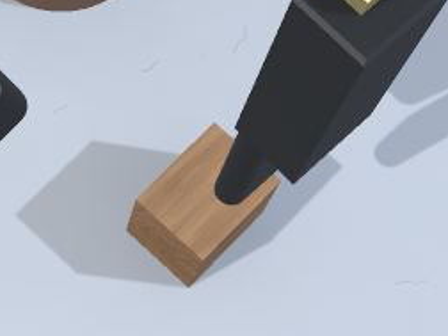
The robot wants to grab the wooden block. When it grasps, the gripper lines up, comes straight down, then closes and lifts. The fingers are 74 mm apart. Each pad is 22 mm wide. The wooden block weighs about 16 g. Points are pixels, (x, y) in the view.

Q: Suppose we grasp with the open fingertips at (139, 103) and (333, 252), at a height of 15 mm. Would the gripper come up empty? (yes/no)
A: no
